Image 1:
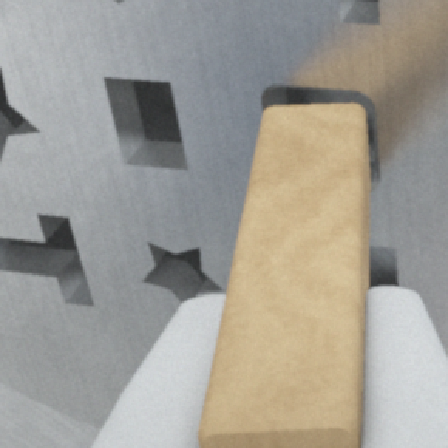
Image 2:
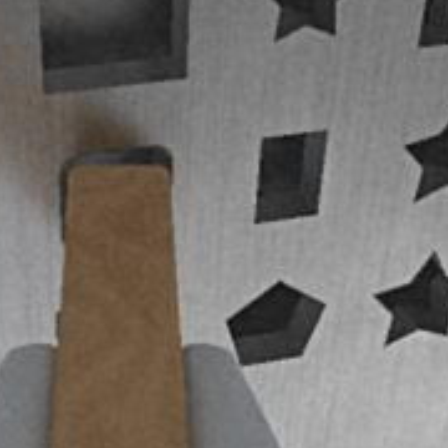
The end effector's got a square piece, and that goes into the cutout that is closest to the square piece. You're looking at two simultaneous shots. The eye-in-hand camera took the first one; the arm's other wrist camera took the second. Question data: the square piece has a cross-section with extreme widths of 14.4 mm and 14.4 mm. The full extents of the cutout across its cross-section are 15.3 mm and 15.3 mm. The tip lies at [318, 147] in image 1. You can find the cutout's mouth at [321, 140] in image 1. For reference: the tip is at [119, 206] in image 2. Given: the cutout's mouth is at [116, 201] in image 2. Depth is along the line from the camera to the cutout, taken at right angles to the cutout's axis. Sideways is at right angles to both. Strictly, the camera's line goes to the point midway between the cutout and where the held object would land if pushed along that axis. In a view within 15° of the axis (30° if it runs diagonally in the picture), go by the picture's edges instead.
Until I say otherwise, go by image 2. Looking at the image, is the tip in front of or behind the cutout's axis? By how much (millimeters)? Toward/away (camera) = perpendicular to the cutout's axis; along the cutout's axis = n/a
0 mm
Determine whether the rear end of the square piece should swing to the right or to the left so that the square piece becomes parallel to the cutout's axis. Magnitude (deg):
13.7° right
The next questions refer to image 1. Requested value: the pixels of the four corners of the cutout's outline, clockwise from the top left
[264, 88], [369, 96], [376, 189], [277, 180]
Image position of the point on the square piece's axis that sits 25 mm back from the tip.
[307, 248]
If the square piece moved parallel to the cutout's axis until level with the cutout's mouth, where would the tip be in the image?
[321, 141]
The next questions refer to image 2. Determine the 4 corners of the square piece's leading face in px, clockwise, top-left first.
[73, 167], [165, 167], [163, 244], [75, 244]
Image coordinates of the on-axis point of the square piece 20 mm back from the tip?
[119, 287]
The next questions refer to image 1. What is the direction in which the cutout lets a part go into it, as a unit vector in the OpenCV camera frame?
[0.20, -0.59, 0.78]
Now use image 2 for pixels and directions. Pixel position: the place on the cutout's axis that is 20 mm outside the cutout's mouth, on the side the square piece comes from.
[153, 275]
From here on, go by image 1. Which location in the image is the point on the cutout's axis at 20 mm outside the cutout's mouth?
[275, 217]
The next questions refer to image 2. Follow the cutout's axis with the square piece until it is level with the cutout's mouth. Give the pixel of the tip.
[116, 200]
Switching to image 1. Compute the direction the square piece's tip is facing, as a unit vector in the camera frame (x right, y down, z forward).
[-0.05, -0.59, 0.81]
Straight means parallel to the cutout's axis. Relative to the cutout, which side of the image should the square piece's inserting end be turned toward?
Right
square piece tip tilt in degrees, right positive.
-11.8
